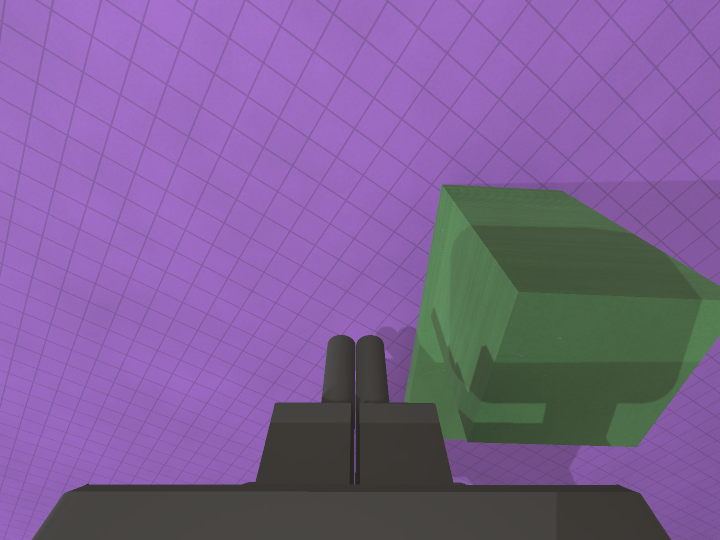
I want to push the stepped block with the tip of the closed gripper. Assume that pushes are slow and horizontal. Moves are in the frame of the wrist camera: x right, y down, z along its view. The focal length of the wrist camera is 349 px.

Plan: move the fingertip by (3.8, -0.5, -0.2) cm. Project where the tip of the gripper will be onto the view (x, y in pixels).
(470, 334)

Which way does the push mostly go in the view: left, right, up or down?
right

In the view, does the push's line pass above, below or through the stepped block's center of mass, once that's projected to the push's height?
Through it

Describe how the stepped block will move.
It slides along with almost no turn.
